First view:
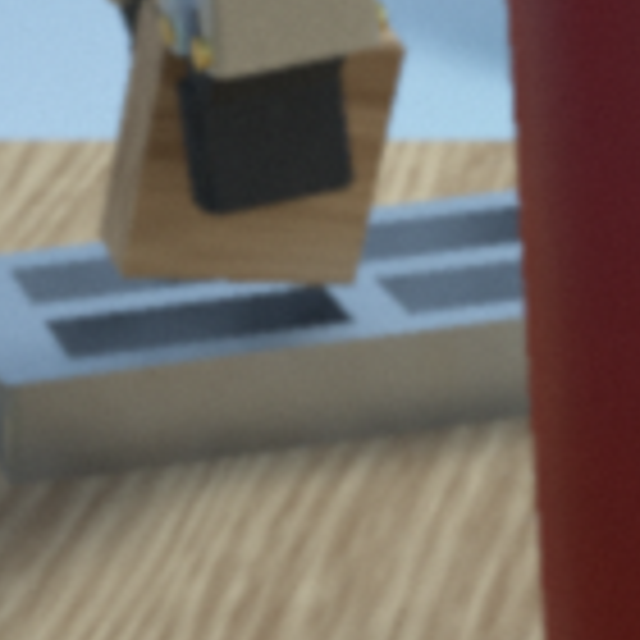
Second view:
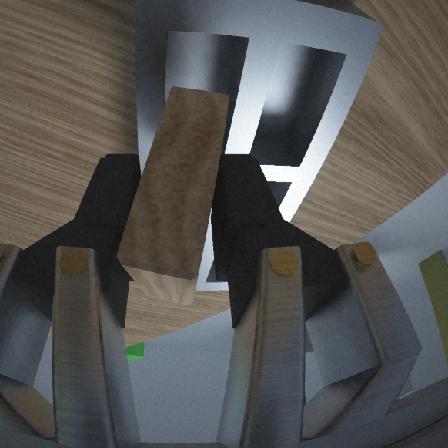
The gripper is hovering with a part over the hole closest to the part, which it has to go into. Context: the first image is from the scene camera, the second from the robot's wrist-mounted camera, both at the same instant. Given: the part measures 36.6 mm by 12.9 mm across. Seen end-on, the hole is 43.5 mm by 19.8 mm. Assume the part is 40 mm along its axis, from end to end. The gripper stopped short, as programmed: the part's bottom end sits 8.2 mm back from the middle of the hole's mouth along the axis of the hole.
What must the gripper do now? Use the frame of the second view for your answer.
Swing the part's rear end 13° to the right and 10° toward the viewer, pivoting on its leading end. Twist it 4° clockwise, as seen from its rear end. Shift the part 4.4 mm toward the viewer. Then guide it straight in.

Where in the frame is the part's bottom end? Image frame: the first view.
(225, 265)

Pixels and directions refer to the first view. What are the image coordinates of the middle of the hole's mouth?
(198, 321)

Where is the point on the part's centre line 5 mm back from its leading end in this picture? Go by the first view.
(231, 235)

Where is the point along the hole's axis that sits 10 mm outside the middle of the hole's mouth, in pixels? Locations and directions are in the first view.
(194, 257)

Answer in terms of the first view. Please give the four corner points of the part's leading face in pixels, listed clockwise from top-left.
(104, 243), (323, 252), (345, 286), (124, 278)

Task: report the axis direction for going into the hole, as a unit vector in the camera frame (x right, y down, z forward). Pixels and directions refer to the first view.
[0.05, 0.93, 0.37]

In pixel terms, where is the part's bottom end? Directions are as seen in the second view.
(198, 138)

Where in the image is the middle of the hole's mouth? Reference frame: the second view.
(199, 106)

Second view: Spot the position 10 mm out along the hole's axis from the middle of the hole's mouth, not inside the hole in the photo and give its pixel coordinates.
(201, 129)

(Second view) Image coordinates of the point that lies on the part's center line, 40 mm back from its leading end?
(163, 290)

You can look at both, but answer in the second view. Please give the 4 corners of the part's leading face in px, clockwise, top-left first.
(176, 87), (225, 94), (214, 175), (179, 169)

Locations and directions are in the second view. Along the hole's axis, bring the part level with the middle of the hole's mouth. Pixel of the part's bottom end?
(197, 119)

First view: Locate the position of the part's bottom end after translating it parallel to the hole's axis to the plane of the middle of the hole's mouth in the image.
(228, 317)

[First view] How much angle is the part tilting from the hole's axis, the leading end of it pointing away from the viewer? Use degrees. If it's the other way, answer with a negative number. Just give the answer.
9

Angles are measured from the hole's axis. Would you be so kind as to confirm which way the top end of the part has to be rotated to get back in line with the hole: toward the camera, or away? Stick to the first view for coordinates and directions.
Away

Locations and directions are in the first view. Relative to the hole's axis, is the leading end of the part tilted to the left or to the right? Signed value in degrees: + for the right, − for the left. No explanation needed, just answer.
-14

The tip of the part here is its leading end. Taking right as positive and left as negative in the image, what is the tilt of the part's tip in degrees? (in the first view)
-14°
